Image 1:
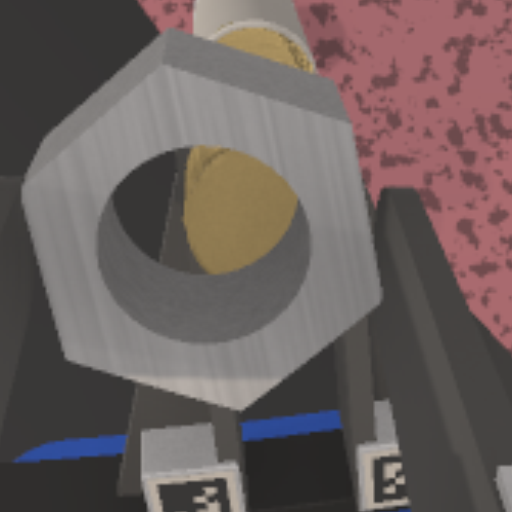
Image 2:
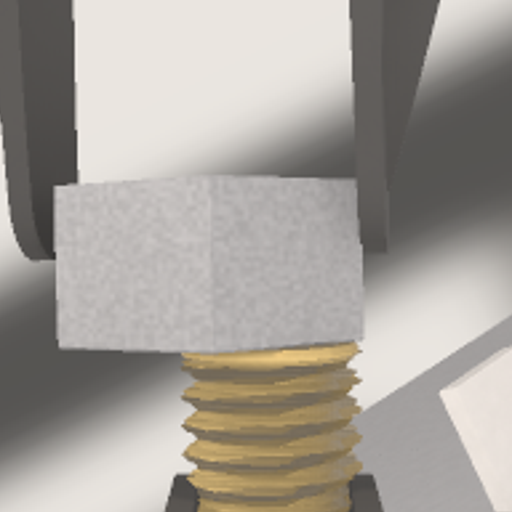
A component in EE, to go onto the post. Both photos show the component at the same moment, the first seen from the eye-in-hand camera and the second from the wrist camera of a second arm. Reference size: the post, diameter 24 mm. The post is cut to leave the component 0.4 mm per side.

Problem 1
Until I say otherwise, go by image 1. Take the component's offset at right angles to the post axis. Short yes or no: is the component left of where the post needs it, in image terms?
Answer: Yes

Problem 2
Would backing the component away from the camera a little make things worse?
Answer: No

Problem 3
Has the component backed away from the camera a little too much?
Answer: No
